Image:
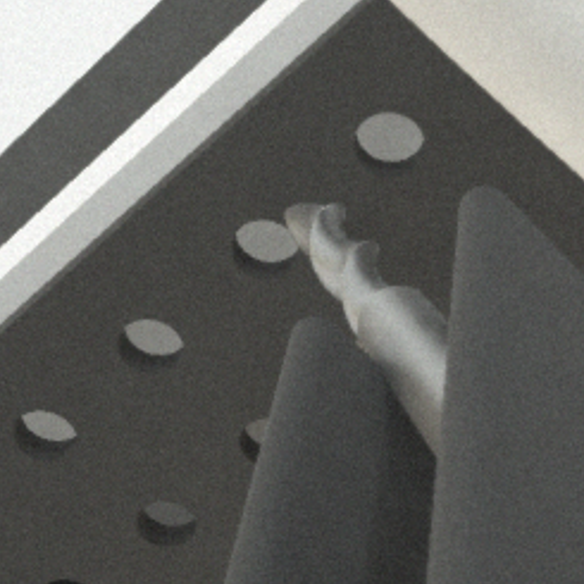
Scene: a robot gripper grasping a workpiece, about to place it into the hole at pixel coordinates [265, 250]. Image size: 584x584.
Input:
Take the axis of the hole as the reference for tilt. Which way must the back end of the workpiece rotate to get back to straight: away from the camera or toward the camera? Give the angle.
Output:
Away from the camera, 17°

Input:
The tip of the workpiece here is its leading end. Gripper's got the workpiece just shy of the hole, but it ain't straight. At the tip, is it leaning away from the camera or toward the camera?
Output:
Away

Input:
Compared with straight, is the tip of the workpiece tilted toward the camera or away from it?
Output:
The tip is tilted 17° away from the camera.

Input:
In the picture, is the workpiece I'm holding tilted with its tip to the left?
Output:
Yes

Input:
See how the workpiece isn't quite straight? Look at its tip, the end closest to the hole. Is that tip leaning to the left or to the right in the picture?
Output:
Left

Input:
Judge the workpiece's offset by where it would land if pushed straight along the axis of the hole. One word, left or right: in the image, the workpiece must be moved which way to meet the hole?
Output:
left

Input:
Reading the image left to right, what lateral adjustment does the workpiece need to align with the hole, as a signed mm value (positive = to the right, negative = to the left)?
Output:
-4.8 mm

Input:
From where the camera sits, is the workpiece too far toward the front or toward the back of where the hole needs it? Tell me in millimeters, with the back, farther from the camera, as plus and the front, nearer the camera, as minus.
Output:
-8.7 mm
